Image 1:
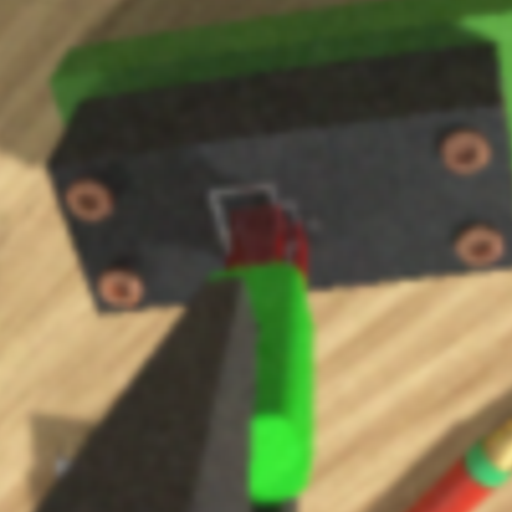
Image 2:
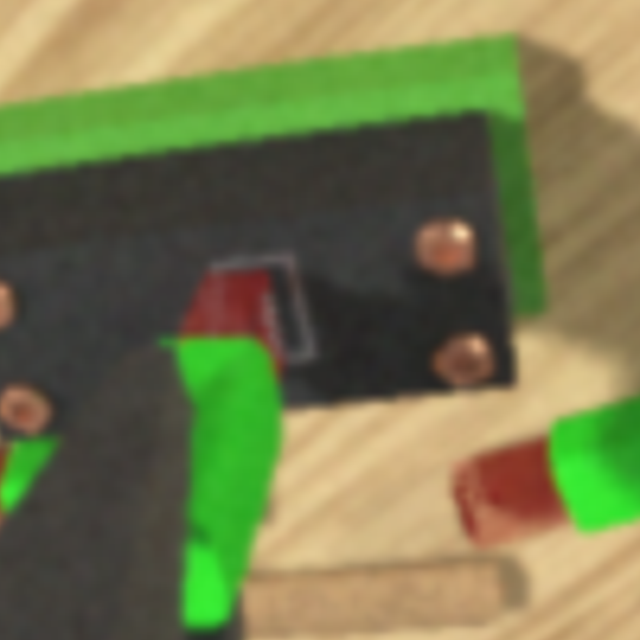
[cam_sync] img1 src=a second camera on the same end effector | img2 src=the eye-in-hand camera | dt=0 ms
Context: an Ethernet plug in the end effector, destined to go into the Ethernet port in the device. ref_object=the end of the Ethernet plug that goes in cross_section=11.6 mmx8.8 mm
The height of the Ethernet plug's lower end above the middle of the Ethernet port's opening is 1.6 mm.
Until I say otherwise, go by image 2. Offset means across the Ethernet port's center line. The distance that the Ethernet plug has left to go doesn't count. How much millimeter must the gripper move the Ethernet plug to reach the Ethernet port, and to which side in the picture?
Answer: 2 mm to the right
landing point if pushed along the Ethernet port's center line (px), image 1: (265, 233)

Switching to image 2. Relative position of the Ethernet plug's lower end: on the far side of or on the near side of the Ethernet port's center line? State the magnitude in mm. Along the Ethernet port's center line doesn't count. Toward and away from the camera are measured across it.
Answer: 0 mm

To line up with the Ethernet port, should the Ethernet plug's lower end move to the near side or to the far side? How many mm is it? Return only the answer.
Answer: 0 mm
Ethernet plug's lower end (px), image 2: (246, 315)
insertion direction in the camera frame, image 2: [0.02, -0.57, 0.82]

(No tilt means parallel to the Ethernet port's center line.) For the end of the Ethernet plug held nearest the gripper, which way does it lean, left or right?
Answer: left
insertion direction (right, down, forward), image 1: [0.02, -0.57, 0.82]
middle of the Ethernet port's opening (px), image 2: (264, 311)
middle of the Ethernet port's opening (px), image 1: (252, 230)
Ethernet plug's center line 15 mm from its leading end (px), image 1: (259, 309)
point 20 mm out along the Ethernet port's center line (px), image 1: (231, 318)
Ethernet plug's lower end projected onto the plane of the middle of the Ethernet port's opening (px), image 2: (247, 307)
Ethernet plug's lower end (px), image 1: (264, 240)
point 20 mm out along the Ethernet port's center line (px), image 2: (245, 424)
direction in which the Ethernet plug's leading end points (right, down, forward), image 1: [-0.07, -0.59, 0.80]
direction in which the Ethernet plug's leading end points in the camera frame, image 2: [0.10, -0.54, 0.83]
